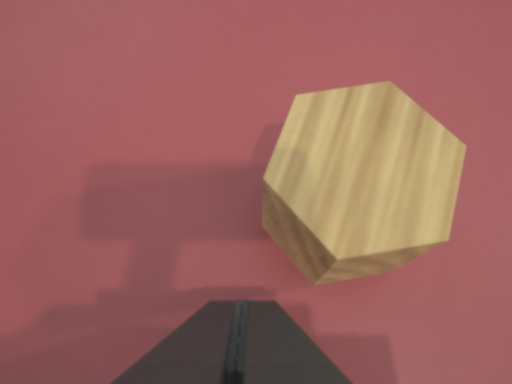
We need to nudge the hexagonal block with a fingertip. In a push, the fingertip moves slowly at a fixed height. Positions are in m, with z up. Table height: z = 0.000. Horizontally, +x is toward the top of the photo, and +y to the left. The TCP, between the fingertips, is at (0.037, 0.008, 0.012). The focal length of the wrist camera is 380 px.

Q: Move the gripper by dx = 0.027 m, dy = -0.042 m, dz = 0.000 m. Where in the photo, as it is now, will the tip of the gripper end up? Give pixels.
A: (382, 231)

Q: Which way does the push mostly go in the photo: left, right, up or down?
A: right

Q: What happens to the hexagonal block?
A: It slides, and turns counterclockwise by about 50° (seen from above).

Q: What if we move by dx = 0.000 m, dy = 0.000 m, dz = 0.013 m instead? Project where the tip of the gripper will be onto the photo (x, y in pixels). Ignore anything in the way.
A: (240, 324)

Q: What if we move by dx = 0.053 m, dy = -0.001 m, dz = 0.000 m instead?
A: (248, 152)

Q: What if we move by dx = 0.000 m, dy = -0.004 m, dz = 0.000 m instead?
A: (258, 326)
